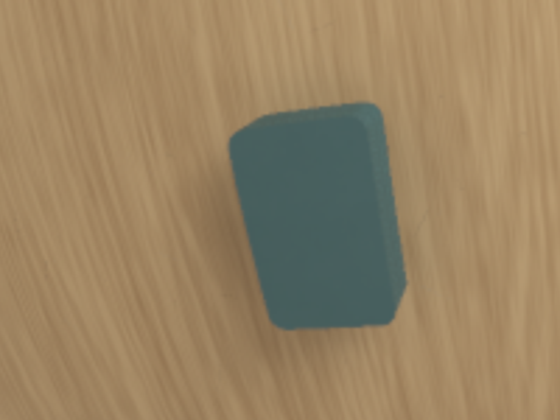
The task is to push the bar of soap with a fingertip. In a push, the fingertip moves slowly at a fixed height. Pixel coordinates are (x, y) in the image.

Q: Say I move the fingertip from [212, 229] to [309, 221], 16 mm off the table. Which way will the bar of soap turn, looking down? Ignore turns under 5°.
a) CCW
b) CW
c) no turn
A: c
